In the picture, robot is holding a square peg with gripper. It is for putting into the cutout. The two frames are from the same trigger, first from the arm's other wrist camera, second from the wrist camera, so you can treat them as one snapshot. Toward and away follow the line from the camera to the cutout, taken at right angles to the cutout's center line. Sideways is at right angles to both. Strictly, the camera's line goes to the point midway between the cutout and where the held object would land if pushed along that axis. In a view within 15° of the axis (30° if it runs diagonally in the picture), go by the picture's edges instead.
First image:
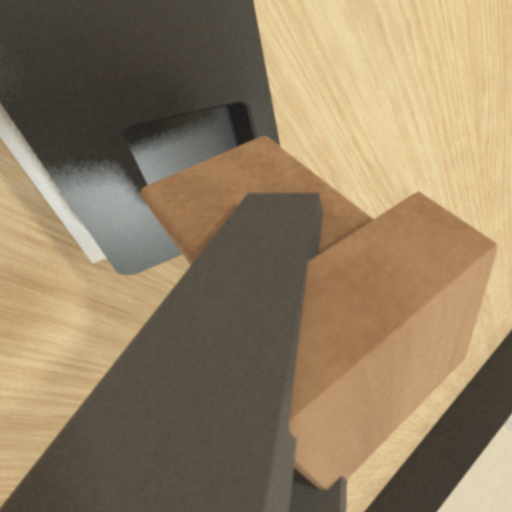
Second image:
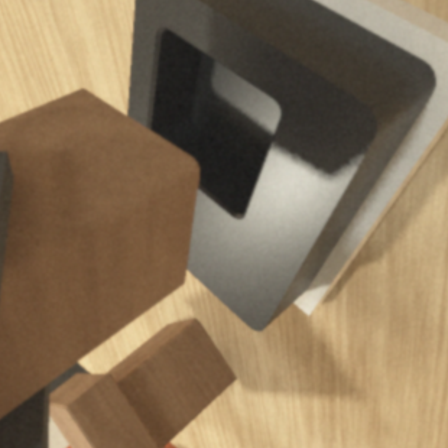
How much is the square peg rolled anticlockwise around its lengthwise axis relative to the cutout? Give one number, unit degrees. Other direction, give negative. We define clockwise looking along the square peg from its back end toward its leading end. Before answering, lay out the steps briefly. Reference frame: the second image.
Across its leading end, its midline runs from (83, 153) to (191, 233)
Matched to the cutout, that would run from (83, 145) to (190, 241)
So it's rolled about 7° anticlockwise
Answer: 7

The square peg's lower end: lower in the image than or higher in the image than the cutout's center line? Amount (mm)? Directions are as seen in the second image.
4.3 mm lower

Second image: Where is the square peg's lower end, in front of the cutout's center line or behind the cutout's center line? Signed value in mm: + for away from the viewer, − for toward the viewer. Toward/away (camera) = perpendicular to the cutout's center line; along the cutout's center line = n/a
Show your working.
The second image: leading end at (133, 190), cutout at (202, 129)
The first image: leading end at (232, 209), cutout at (208, 168)
Let g be the gap along the axis, d the offset away from the second image's camera, and s the offset downward in the second image
s ≈ 4.3 mm
In the second image it looks 20.9 mm out along the axis: 0.78 g + 0.62 d - 0.01 s = 20.9
In the first image it looks 4.5 mm across the axis (down is positive): -0.87 d + 0.49 s = 4.5
Solving: g = 29.0 mm, d = -2.8 mm
Answer: -2.8

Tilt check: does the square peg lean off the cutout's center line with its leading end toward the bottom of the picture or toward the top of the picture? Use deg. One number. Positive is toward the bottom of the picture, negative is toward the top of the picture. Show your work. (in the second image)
Leading end at (133, 190)
30 mm back along its center line: (25, 251)
If it were straight, that would be at (26, 255)
The difference has a component of 4.2 px toward the top of the picture
At about 4.79 px/mm, that's 4.2 / 4.79 = 0.9 mm
Its back end leans asin(0.9 / 30) = 2° that way, so its leading end points toward the bottom of the picture
Answer: 2

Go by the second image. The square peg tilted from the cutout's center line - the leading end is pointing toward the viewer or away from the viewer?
away
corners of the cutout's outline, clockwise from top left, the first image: (122, 130), (246, 102), (268, 194), (171, 231)
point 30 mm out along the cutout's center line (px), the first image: (249, 206)
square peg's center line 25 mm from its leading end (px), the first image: (275, 252)
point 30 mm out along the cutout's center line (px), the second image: (115, 179)
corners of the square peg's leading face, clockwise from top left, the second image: (78, 84), (201, 163), (184, 289), (87, 209)
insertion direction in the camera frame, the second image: [0.74, -0.50, 0.45]
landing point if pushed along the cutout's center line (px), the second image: (215, 140)
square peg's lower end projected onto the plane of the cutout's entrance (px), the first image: (193, 172)

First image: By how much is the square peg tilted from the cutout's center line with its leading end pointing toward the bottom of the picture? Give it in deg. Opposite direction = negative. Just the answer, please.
-1

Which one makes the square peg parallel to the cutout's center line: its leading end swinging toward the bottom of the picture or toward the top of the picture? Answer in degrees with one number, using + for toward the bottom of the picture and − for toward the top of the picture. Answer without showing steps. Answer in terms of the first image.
1
